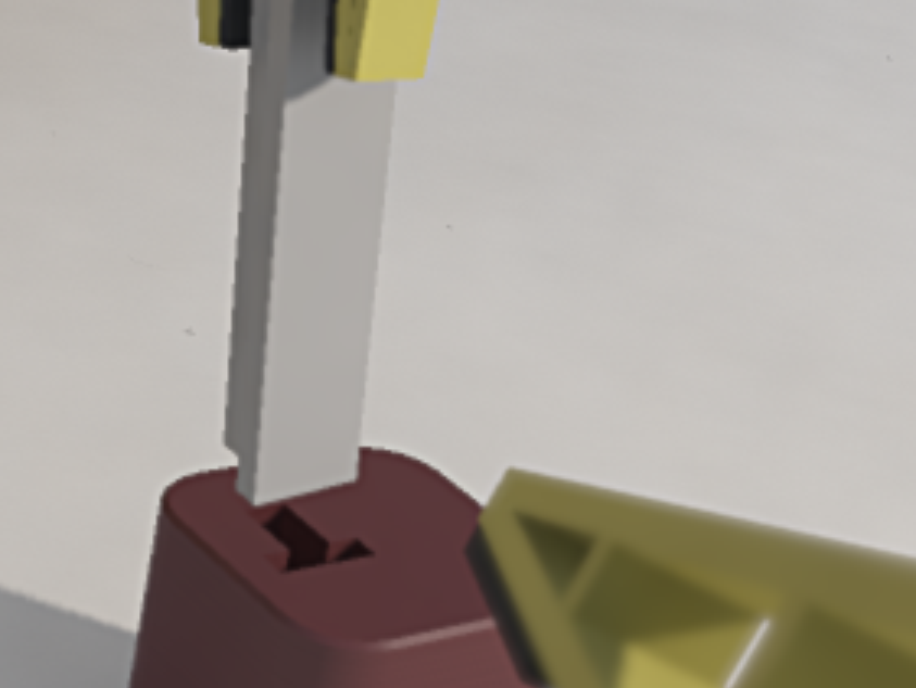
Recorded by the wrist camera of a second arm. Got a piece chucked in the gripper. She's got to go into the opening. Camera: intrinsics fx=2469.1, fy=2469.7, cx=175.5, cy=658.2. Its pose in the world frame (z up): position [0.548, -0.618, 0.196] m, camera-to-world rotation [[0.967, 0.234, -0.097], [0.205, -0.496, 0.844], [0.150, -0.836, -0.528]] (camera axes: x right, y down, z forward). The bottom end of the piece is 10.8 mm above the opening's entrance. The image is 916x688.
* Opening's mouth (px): (296, 535)
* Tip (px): (274, 465)
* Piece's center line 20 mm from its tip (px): (287, 299)
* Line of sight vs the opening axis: 61 deg
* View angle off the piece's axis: 60 deg
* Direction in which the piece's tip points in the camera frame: [-0.05, 0.82, 0.56]
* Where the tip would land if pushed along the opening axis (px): (257, 550)
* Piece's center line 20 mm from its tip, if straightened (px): (306, 298)
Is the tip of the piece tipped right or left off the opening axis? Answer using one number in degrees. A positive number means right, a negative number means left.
+6
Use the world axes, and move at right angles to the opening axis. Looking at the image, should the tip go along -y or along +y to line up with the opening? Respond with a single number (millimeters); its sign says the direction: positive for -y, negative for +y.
-5.4
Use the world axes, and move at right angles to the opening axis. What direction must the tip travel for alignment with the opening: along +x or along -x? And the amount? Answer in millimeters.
+x, 3.5 mm
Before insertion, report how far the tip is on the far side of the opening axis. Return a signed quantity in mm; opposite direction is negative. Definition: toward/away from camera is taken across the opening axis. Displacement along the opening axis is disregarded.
-5.1
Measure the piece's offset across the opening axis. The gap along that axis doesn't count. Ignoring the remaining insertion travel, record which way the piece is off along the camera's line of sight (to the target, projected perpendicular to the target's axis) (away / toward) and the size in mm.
Toward, 5.1 mm
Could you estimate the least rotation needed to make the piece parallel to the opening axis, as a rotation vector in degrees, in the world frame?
[-3, 5, 0]
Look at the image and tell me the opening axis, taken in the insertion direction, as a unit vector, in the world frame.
[0.00, 0.00, -1.00]
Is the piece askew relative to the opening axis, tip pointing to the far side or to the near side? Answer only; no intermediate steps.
Far side
